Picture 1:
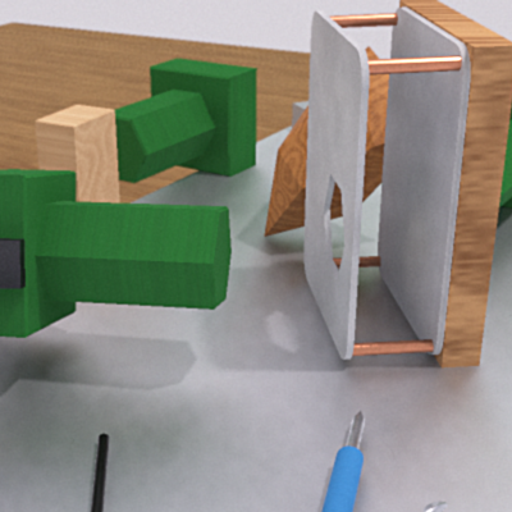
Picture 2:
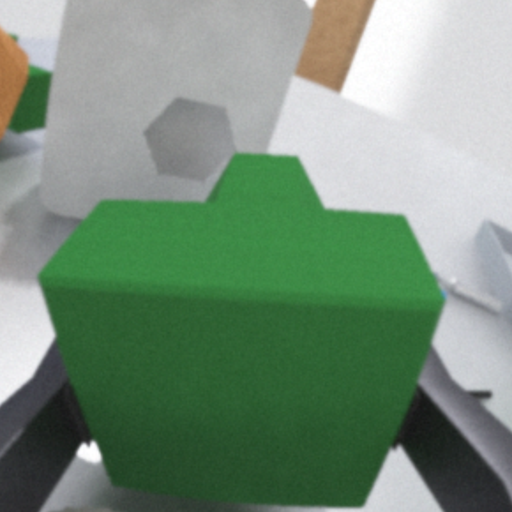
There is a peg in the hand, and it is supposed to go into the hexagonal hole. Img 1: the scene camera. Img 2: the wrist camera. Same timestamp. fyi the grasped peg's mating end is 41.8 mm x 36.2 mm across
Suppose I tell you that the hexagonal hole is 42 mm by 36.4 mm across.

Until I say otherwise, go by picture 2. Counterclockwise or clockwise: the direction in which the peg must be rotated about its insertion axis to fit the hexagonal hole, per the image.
clockwise
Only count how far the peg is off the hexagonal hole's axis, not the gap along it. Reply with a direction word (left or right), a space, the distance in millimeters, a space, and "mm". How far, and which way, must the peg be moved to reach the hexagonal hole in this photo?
left 20 mm
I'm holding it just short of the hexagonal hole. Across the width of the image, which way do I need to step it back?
To the left.
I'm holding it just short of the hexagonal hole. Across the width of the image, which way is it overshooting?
To the right.
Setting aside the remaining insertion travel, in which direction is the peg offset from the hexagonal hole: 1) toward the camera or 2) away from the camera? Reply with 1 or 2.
2
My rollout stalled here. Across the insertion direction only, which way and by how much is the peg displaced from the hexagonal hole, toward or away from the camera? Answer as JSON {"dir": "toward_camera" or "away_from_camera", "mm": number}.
{"dir": "away_from_camera", "mm": 13}
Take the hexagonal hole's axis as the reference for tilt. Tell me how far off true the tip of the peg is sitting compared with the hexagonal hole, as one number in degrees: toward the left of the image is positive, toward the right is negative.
-14°
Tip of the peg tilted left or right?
Right
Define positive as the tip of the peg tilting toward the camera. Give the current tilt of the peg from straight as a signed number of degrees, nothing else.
-8
